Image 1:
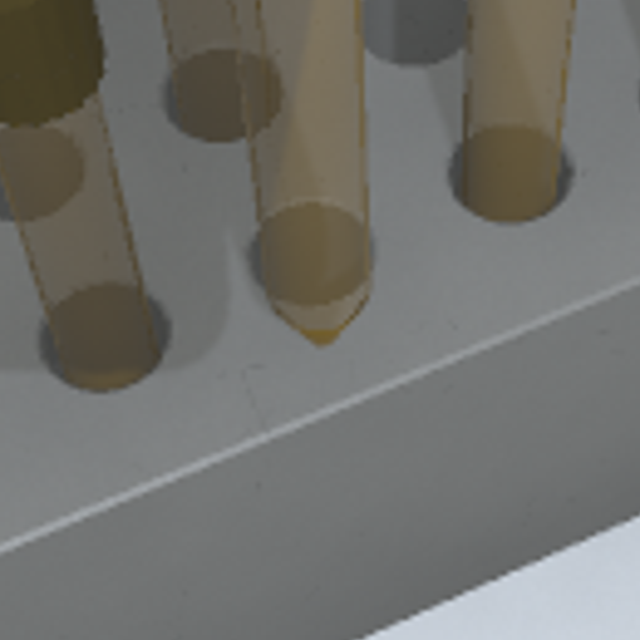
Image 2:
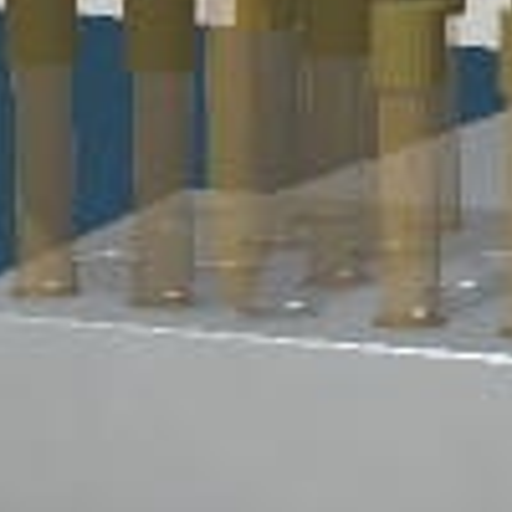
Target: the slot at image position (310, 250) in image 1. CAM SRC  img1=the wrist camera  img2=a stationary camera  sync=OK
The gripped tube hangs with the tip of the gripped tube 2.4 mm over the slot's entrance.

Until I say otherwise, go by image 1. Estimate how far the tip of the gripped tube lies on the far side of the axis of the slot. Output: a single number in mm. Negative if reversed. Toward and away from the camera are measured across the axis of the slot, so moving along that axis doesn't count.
-12.0
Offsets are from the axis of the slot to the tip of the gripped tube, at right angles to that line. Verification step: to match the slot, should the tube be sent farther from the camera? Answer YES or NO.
YES
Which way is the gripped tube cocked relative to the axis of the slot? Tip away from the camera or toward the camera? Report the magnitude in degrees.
0°
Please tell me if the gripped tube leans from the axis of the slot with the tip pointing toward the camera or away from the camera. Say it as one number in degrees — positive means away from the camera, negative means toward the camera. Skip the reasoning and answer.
0
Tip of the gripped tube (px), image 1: (322, 336)
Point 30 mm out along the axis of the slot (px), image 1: (293, 56)
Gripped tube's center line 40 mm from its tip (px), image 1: (301, 70)
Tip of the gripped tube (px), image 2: (239, 310)
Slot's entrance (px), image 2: (286, 310)
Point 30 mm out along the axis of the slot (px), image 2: (284, 138)
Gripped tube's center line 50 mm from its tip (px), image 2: (235, 18)
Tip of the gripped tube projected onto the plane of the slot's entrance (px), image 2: (239, 324)
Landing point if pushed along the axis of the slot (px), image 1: (323, 349)
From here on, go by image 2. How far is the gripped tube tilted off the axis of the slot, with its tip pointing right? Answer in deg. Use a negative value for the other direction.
0
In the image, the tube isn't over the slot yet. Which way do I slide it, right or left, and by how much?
Right, 8.2 mm
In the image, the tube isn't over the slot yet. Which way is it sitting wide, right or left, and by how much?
Left, 8.2 mm
